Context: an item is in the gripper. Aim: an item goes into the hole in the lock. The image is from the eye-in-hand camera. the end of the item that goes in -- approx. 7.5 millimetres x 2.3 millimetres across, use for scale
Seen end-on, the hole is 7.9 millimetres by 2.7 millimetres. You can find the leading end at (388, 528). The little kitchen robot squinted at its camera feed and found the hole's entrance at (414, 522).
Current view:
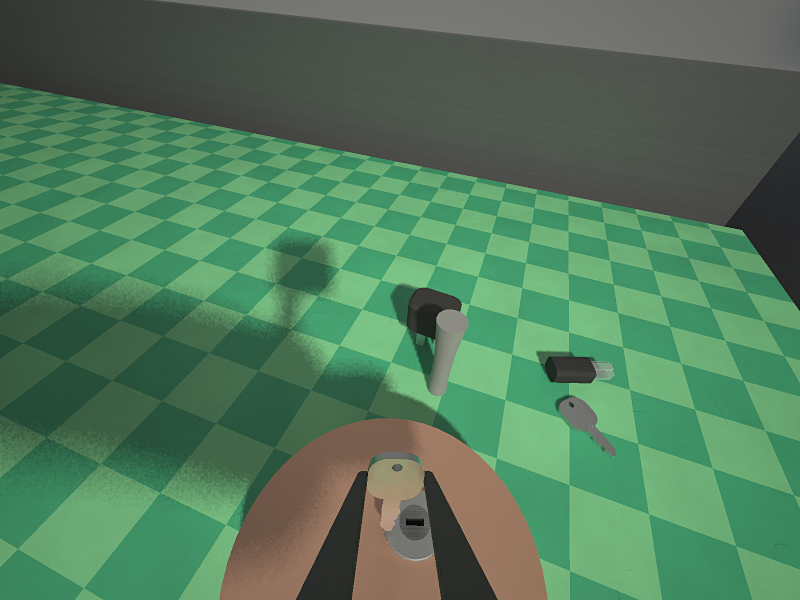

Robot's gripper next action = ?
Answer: Swing the item's tail end 3° to the left and 21° toward the bottom of the picture, pivoting on its leading end. Move the item 11.4 mm to the right and 2.9 mm toward the top of the picture. Then guide it straight in.
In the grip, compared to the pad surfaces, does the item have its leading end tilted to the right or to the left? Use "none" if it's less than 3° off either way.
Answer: left
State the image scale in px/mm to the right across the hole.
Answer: 2.3
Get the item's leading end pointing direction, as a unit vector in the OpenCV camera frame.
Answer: [-0.10, 0.92, 0.38]
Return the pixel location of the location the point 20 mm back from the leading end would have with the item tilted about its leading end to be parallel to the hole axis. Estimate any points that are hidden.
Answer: (390, 513)
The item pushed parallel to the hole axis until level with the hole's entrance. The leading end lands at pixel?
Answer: (388, 529)
